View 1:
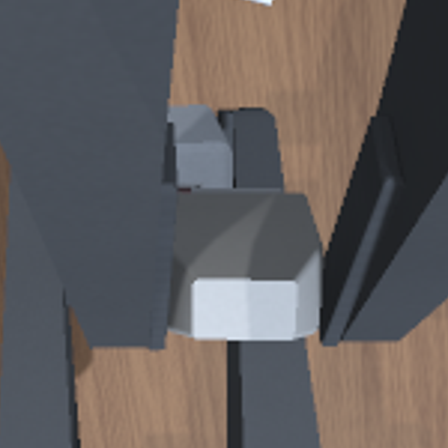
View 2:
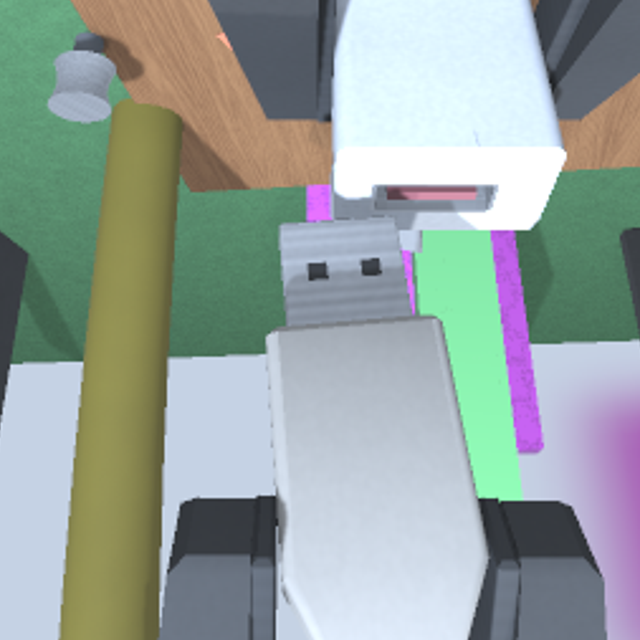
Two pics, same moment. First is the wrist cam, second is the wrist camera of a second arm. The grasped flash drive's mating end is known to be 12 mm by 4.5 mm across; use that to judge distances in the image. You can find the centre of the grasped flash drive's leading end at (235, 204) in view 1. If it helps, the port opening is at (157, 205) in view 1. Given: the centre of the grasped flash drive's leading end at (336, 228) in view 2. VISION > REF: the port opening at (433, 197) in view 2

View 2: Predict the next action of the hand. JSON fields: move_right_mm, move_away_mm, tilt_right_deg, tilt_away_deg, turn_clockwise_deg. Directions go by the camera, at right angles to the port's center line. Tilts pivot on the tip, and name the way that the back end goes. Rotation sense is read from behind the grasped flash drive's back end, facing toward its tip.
{"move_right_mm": 10.4, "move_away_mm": 0.5, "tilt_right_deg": -5, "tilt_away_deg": -2, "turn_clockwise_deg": -2}

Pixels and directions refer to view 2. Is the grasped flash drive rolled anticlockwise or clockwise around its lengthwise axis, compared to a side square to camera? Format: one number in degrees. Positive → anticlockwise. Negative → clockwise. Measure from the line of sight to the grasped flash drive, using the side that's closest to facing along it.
-6.5

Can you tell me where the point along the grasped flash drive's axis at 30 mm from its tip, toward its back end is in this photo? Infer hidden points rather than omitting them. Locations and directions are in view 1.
(241, 282)

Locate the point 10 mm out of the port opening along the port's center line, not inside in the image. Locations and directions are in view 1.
(161, 228)

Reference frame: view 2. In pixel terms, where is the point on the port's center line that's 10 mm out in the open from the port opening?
(442, 284)

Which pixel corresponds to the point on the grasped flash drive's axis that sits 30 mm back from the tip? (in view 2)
(378, 549)

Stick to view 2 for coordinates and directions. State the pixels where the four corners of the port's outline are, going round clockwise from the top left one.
(376, 185), (495, 185), (487, 209), (374, 209)

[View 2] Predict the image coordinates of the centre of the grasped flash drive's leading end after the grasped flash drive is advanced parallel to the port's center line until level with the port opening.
(336, 200)

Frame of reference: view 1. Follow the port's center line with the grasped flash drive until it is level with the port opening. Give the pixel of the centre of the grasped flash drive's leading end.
(232, 197)
